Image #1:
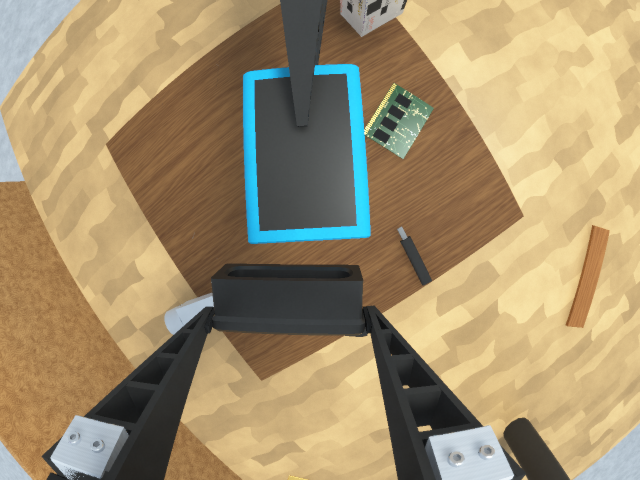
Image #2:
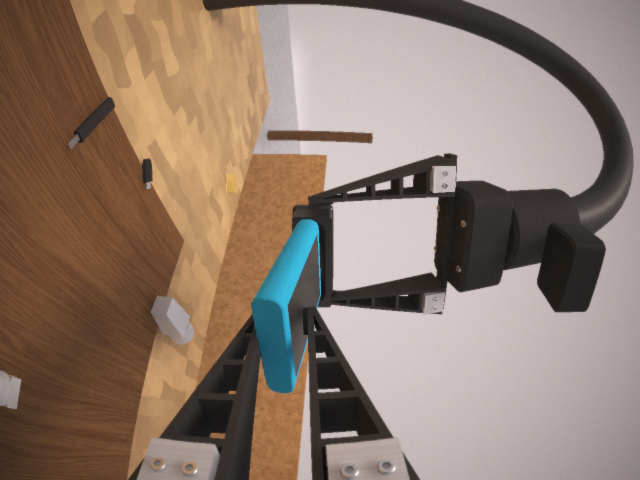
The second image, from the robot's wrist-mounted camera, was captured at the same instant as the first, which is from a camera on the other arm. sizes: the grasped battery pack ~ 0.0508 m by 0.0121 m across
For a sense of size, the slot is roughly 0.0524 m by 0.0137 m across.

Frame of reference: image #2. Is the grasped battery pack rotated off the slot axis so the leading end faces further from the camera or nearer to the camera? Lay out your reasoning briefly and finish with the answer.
Leading end at [309, 261]
50 mm back along its center line: [288, 315]
If it were straight, that would be at [303, 310]
The difference has a component of 6.9 px further from the camera
At about 1.89 px/mm, that's 6.9 / 1.89 = 3.7 mm
Its rear end leans asin(3.7 / 50) = 4° that way, so its leading end points nearer to the camera
Answer: Nearer
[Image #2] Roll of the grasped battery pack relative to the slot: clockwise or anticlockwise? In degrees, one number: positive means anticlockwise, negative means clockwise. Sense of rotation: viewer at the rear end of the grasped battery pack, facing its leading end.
1
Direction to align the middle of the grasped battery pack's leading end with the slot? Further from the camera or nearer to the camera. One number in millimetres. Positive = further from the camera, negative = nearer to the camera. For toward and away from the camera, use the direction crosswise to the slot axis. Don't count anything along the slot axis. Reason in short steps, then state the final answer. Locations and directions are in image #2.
Image #2: leading end at [309, 261], slot at [312, 265]
Image #1: leading end at [309, 240], slot at [287, 271]
Let g be the gap along the axis, d the offset away from image #2's camera, and s the offset to the right in image #2
s ≈ -1.9 mm
In image #2 it looks -2.1 mm out along the axis: 0.44 g + 0.9 d + 0.01 s = -2.1
In image #1 it looks 12.9 mm out along the axis: 0.96 g + 0.07 d - 0.29 s = 12.9
Solving: g = 13.5 mm, d = -8.9 mm
Answer: 8.9
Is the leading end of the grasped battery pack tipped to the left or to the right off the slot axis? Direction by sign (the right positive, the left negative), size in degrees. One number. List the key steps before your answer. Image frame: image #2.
Leading end at [309, 261]
50 mm back along its center line: [288, 315]
If it were straight, that would be at [303, 310]
The difference has a component of 14.6 px to the left
At about 2.31 px/mm, that's 14.6 / 2.31 = 6.3 mm
Its rear end leans asin(6.3 / 50) = 7° that way, so its leading end points to the right
Answer: 7
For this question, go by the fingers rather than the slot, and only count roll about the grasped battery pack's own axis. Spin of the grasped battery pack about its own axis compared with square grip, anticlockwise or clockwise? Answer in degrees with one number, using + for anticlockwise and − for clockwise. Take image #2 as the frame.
0
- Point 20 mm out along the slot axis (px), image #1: [286, 225]
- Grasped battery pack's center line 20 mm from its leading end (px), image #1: [306, 191]
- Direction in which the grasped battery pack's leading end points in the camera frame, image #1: [0.05, 1.00, 0.07]
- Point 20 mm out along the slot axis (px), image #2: [310, 280]
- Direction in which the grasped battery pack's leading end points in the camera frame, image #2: [0.16, -0.42, 0.90]
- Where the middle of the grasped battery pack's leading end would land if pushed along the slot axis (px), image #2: [310, 251]
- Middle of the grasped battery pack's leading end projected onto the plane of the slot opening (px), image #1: [309, 271]
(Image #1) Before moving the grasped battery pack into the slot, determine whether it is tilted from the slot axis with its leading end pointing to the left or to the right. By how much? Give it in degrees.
Right, 3°
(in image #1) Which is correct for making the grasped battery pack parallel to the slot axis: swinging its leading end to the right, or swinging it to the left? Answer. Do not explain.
Left
